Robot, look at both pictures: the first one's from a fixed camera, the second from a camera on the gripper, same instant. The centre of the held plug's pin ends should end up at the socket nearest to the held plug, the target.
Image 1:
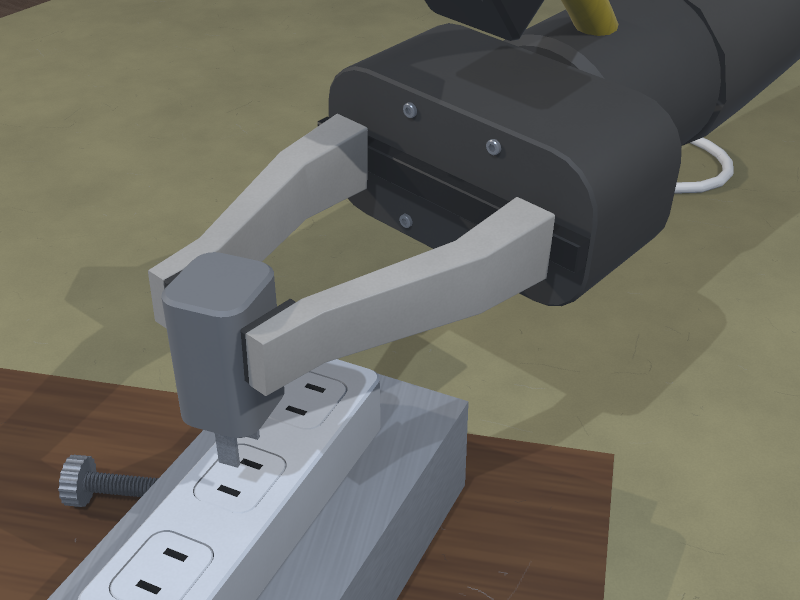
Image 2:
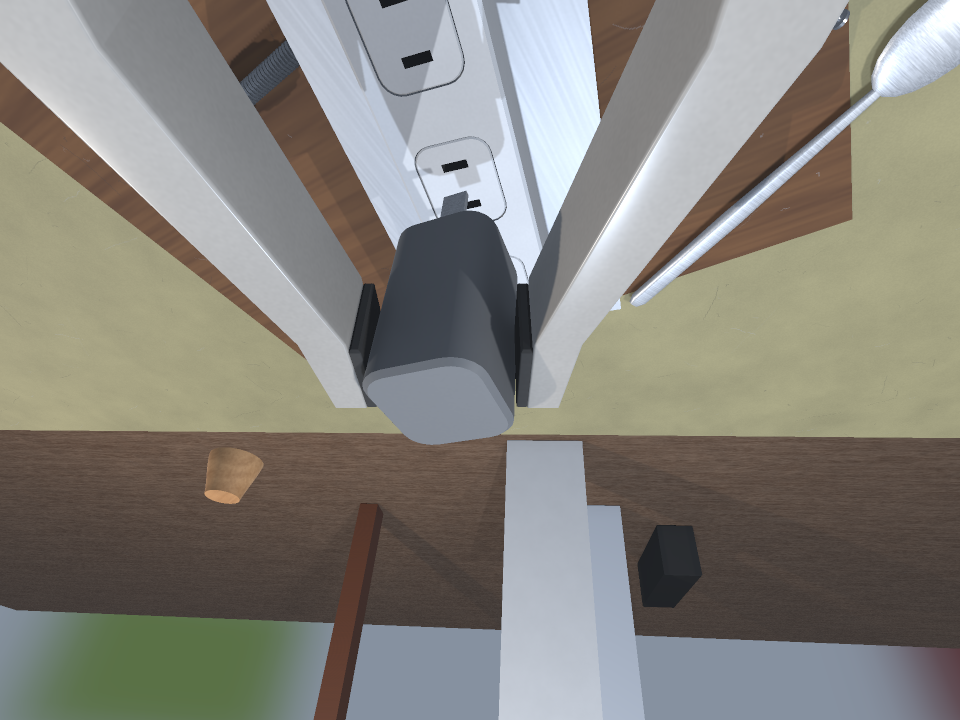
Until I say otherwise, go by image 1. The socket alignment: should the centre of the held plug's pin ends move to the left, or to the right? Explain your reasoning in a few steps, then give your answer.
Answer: Tip at (239, 450), socket at (240, 477)
Gap along the axis ≈ 12.9 mm
Pushed straight in, it lands at (243, 481)
Its miss has a component of 2.8 px to the right
Scale that way ≈ 3.3 px/mm
Offset = 2.8 / 3.3 = 0.8 mm
Answer: left
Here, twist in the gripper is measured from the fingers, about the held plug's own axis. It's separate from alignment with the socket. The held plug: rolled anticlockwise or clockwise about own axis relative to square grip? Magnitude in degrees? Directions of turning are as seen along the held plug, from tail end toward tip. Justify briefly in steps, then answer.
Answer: Across its tip, its midline runs from (230, 447) to (249, 452)
Square in the fingers, that would run from (232, 445) to (246, 455)
So it's rolled about 20° anticlockwise
Answer: 20° anticlockwise
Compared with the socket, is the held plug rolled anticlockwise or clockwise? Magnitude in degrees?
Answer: 5° anticlockwise
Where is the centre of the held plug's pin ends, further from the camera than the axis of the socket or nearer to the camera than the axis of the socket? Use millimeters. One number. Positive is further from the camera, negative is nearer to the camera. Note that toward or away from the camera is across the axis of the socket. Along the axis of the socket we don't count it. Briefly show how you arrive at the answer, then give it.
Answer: Image 1: tip at (239, 450), socket at (240, 477)
Image 2: tip at (465, 215), socket at (462, 186)
Let g be the gap along the axis, d the offset away from image 1's camera, and s the offset to the right in image 1
s ≈ 0.8 mm
In image 1 it looks 7.9 mm out along the axis: 0.71 g + 0.7 d = 7.9
In image 2 it looks 7.1 mm out along the axis: 0.54 g - 0.38 d - 0.75 s = 7.1
Solving: g = 13.0 mm, d = -1.9 mm
Answer: -1.9
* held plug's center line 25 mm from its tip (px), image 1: (231, 386)
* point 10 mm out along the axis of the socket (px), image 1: (237, 453)
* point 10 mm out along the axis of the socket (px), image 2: (459, 207)
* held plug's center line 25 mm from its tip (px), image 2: (457, 279)
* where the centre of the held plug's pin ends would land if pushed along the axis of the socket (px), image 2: (469, 187)
